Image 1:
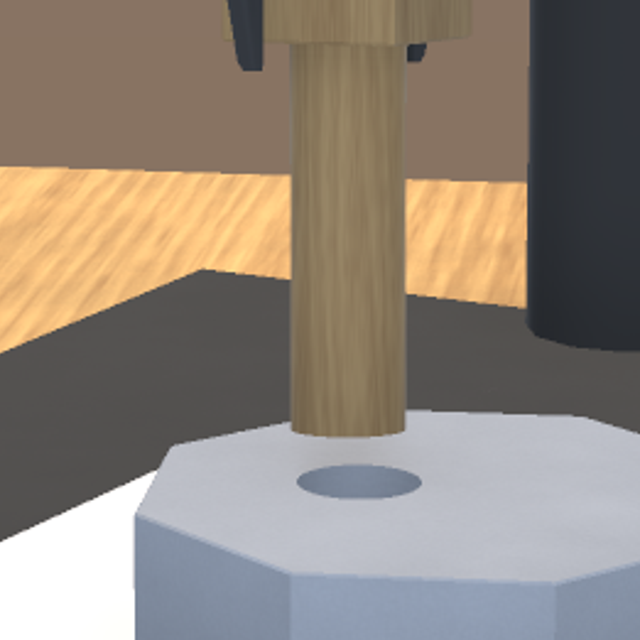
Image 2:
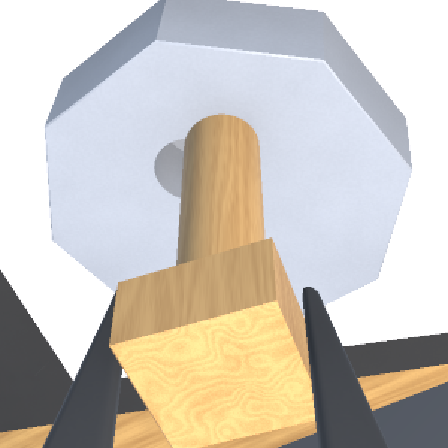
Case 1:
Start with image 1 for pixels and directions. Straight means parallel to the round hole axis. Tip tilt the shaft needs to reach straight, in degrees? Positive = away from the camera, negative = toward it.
+6.7°
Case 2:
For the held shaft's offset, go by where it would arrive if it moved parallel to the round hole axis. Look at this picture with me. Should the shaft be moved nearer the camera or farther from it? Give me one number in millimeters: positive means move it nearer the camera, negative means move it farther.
+14 mm
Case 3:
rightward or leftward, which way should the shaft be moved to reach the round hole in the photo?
rightward
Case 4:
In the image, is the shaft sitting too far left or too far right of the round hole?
Left
